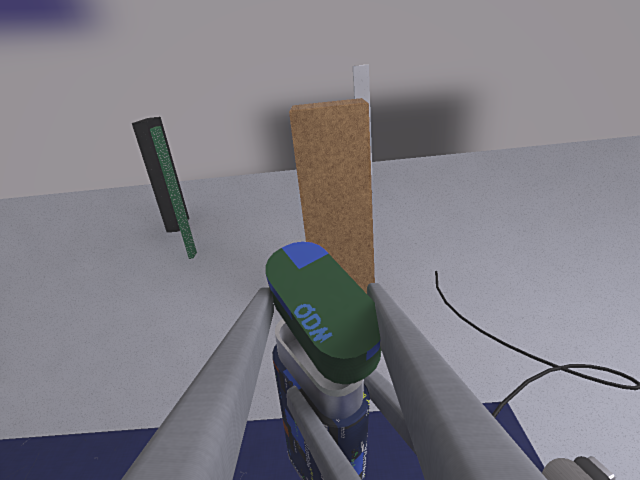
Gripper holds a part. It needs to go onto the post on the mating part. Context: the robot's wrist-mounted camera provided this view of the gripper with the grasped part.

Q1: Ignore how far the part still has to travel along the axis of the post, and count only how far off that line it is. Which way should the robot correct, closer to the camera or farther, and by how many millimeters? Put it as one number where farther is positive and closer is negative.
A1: +3.3 mm
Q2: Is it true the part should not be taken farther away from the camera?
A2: No
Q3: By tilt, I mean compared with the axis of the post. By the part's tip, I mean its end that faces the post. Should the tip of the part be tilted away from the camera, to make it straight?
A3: No
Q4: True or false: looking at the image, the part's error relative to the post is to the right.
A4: True
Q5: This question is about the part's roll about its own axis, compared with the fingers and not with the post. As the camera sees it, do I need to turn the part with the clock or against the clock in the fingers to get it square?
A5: with
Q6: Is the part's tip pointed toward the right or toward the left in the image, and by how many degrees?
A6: Toward the right, 2°
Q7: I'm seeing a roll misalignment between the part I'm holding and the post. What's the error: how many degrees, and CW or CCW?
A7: 3° CW
